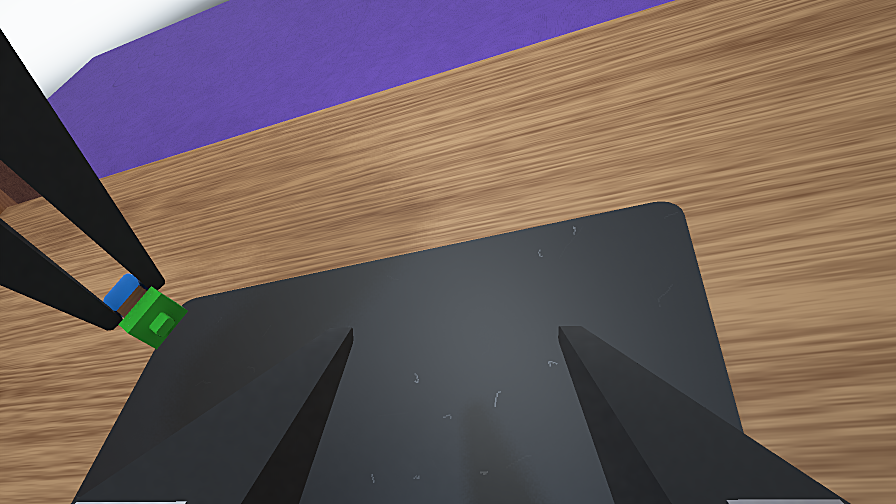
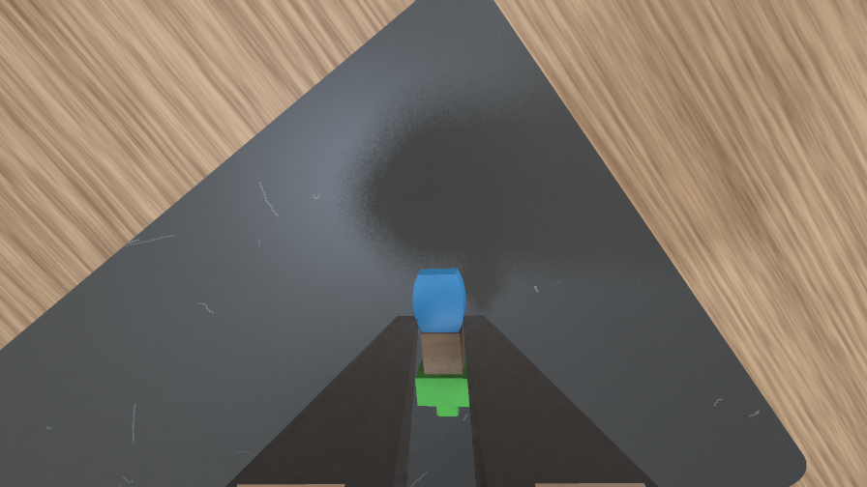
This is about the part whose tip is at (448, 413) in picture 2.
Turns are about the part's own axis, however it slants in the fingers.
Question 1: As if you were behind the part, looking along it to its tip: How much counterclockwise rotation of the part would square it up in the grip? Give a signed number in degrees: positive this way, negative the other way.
+8
